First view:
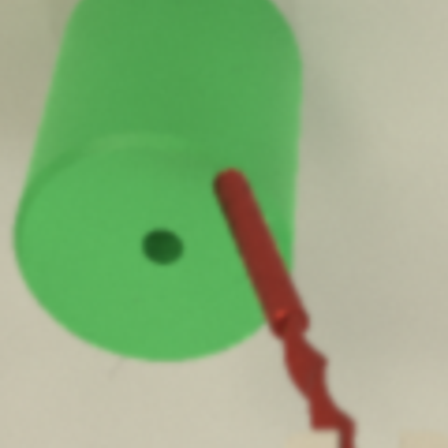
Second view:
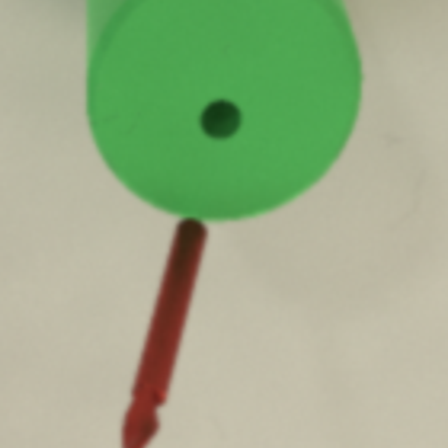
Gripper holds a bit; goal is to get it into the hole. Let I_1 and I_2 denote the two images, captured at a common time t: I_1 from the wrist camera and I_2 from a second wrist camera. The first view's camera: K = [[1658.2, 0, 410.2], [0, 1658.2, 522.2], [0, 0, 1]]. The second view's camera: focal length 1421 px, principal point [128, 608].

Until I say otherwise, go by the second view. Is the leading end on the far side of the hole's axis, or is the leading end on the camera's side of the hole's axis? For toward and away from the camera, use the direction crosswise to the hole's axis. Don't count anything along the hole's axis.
Far side

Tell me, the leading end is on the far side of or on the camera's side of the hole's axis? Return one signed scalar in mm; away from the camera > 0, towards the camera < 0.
11

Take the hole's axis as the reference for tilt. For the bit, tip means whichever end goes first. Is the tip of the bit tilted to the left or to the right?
The tip is tilted to the right.

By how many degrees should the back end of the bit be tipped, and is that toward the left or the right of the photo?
14°, toward the right.

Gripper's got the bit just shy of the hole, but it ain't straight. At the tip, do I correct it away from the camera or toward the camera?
Away

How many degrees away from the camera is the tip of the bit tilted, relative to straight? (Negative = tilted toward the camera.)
-8°
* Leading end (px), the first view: [229, 183]
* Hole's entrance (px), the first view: [162, 247]
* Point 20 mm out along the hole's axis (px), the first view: [143, 375]
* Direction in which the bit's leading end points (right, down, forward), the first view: [-0.29, -0.63, 0.72]
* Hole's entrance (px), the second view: [220, 120]
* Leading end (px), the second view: [192, 228]
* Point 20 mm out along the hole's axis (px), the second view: [235, 220]
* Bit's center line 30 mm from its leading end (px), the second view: [138, 436]
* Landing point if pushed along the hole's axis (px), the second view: [191, 219]
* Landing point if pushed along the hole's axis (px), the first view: [230, 171]

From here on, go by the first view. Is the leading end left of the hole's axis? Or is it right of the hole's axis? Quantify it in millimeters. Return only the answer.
Right, 6 mm

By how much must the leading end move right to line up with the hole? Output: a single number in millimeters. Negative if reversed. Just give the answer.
-6
